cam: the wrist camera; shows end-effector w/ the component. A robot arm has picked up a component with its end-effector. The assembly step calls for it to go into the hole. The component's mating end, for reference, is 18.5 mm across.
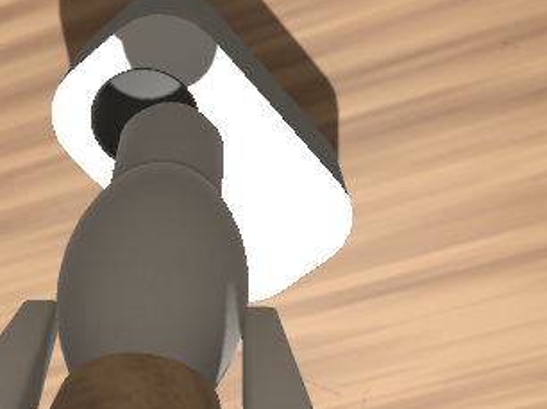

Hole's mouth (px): (145, 120)
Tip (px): (172, 138)
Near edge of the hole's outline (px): (155, 72)
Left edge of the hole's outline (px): (93, 109)
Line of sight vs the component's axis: 35°
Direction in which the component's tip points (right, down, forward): [0.03, -0.62, 0.79]
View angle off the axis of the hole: 22°
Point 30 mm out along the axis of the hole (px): (127, 186)
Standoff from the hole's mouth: 17.9 mm
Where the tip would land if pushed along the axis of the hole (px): (178, 104)
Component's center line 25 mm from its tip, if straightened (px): (162, 202)
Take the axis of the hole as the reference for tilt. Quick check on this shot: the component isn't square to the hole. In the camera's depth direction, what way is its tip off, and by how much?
Toward the camera, 12°
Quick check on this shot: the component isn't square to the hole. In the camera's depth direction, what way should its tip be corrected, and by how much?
Away from the camera, 12°
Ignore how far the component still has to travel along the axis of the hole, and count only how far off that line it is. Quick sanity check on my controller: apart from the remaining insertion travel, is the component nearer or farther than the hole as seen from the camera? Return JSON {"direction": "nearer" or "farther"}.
{"direction": "nearer"}
